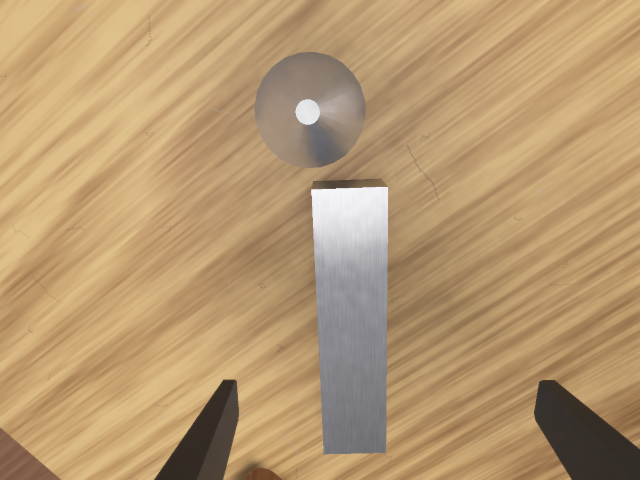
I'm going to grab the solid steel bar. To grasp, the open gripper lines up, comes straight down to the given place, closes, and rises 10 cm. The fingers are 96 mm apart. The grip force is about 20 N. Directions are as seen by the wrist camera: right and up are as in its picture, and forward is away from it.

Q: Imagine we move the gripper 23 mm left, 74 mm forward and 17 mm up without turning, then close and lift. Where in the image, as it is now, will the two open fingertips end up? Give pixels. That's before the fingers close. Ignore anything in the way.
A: (220, 307) and (413, 306)

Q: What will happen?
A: It's held firmly, and lifts cleanly.

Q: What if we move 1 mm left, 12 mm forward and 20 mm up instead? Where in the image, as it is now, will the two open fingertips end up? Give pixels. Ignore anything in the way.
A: (240, 328) and (514, 328)

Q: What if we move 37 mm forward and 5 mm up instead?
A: (255, 350) and (489, 351)

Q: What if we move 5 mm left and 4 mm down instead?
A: (222, 408) and (520, 408)

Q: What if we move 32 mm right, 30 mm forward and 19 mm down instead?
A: (334, 416) and (579, 417)
